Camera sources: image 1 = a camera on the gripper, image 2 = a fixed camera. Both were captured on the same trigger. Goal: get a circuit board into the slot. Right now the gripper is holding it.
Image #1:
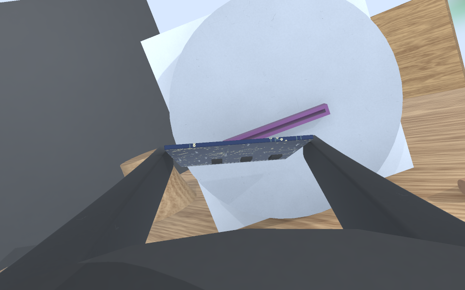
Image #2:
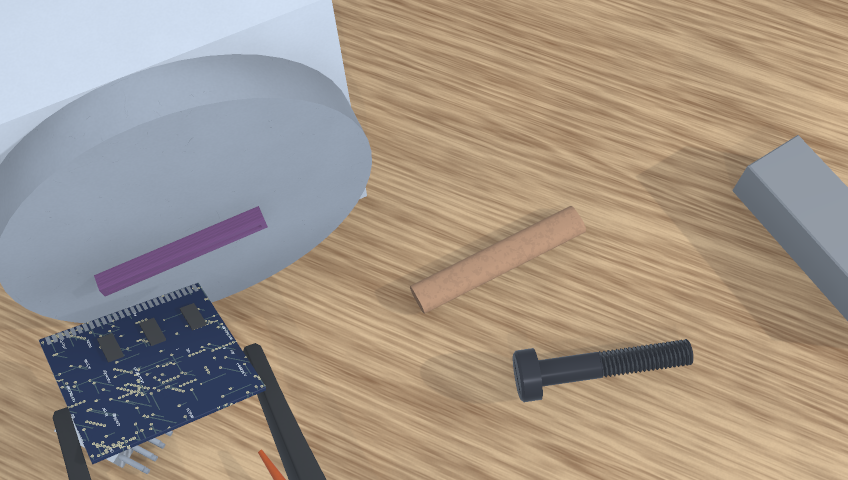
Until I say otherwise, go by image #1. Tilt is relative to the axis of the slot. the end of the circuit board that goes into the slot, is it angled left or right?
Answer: left
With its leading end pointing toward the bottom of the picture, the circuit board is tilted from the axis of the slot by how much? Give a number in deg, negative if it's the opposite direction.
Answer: 21
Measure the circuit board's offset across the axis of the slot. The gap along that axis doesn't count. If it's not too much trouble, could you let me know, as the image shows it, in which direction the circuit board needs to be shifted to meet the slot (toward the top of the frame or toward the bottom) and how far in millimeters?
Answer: Toward the top of the frame, 17 mm
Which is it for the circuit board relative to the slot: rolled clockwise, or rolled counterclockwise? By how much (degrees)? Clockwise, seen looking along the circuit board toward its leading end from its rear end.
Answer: clockwise, 16°
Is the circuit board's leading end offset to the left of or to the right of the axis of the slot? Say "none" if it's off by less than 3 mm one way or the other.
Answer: left
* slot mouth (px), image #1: [275, 128]
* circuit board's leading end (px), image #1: [233, 161]
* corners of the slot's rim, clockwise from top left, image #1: [227, 144], [324, 108], [325, 112], [228, 147]
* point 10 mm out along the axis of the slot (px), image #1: [278, 131]
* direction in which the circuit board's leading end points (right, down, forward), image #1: [-0.05, 0.19, 0.98]
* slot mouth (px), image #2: [185, 258]
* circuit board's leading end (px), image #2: [121, 311]
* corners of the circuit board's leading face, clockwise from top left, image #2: [40, 338], [196, 282], [196, 286], [41, 341]
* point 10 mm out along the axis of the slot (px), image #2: [195, 283]
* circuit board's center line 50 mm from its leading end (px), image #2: [176, 412]
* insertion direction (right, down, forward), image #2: [-0.43, -0.82, 0.39]
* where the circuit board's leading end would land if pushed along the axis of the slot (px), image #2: [117, 298]
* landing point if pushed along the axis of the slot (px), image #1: [233, 159]
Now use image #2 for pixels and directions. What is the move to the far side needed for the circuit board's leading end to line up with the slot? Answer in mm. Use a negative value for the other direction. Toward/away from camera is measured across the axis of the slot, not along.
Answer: -12
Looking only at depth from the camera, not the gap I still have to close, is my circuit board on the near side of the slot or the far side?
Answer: It's on the far side.
